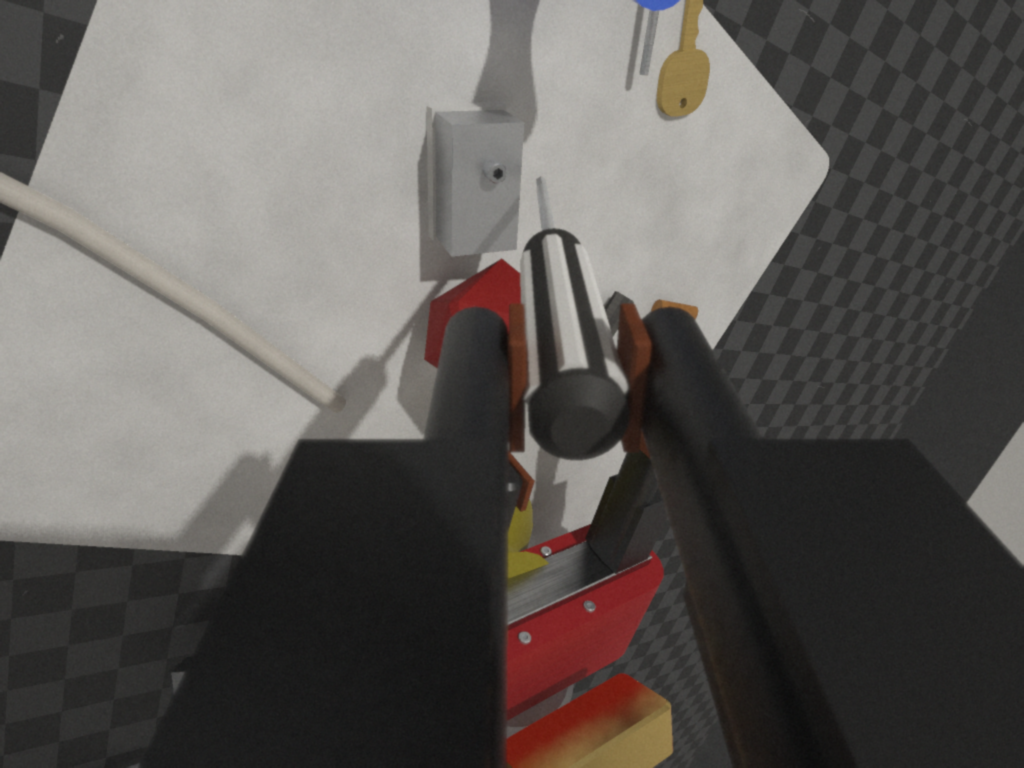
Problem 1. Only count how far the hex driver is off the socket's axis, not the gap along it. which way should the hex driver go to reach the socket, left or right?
left
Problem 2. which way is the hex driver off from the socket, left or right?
right
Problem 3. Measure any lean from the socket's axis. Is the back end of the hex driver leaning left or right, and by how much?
Left, 22°
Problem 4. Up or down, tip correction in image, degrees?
Up 5°
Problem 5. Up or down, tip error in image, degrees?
Down 5°
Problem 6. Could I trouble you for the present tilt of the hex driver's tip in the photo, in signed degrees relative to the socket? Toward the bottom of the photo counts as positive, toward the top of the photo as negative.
+5°
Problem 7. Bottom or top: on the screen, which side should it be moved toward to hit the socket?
top
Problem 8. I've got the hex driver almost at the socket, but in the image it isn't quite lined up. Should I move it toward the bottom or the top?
top
